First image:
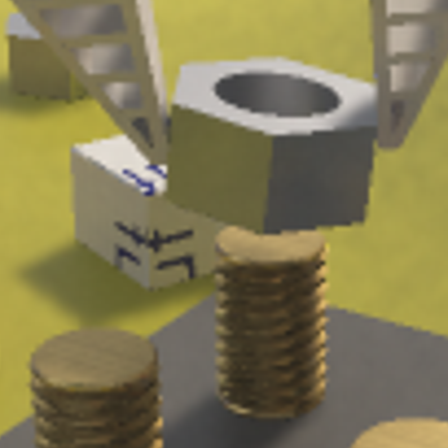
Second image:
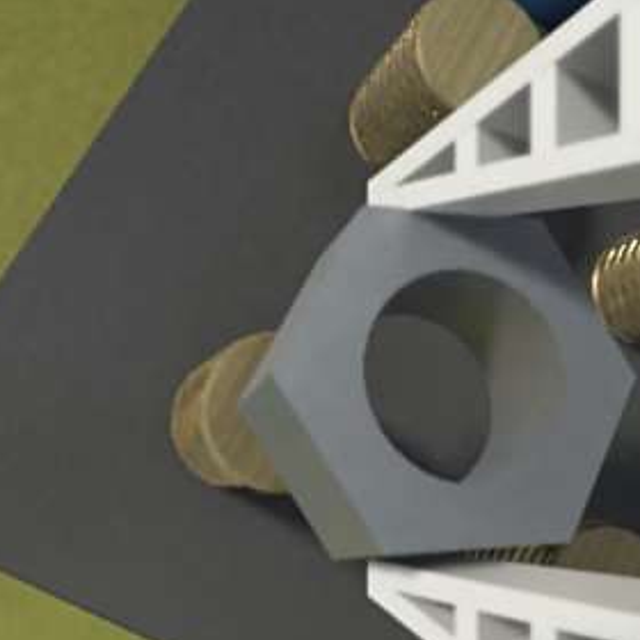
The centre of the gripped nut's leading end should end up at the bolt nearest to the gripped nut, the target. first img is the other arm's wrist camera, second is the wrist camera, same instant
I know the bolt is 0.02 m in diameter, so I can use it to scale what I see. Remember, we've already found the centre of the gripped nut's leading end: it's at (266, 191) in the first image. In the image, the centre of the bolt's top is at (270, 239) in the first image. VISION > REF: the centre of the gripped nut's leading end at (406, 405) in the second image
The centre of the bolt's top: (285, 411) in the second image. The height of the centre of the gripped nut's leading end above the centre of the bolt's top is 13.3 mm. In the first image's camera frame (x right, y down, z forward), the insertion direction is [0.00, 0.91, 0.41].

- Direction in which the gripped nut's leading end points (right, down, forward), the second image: [-0.39, 0.19, 0.90]
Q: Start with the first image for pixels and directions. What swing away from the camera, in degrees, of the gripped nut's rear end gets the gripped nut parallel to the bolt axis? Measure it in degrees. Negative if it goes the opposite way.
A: 0
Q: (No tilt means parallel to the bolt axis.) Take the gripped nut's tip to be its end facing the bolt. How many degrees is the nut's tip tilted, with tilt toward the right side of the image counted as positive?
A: -6°
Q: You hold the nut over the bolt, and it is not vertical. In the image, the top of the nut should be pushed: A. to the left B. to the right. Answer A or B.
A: A
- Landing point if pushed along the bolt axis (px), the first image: (266, 264)
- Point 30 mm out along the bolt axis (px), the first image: (269, 74)
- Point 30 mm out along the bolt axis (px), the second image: (361, 392)
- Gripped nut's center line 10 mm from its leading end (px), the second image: (440, 388)
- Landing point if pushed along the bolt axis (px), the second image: (369, 412)
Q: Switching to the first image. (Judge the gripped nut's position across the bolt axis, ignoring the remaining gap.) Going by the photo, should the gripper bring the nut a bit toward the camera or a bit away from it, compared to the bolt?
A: A bit away from the camera, 10.3 mm.
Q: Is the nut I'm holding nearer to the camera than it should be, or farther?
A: It's nearer than it should be.
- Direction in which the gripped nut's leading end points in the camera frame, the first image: [-0.11, 0.90, 0.41]
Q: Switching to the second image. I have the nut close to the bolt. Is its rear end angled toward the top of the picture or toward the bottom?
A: Top
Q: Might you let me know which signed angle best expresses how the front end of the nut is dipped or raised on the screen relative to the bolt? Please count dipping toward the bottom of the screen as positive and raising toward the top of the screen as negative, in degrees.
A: +6°
